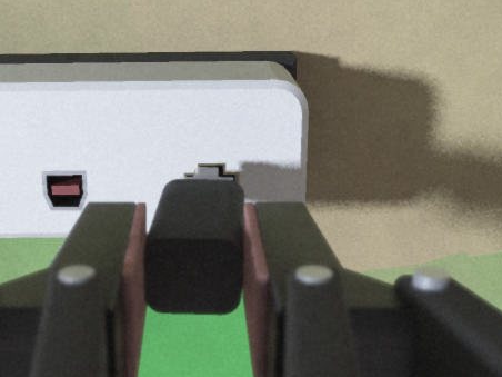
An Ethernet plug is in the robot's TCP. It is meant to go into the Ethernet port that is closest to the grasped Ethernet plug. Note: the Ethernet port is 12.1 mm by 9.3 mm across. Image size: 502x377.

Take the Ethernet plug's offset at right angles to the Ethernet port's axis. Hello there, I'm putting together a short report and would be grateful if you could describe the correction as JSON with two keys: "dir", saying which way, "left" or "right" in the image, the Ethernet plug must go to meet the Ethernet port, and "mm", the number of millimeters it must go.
{"dir": "right", "mm": 1.2}
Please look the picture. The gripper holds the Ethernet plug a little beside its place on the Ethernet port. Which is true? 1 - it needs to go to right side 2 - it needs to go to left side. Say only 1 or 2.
1
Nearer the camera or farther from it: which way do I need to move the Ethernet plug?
Farther from it.
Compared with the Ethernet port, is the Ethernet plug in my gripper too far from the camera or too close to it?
It's too close to the camera.
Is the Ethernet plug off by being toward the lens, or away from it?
Toward the lens, 2.9 mm.
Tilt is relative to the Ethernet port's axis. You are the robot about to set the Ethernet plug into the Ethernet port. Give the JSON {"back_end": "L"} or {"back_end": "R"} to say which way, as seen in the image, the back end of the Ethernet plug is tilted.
{"back_end": "L"}
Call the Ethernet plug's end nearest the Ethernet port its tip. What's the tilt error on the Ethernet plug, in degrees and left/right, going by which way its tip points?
3° right
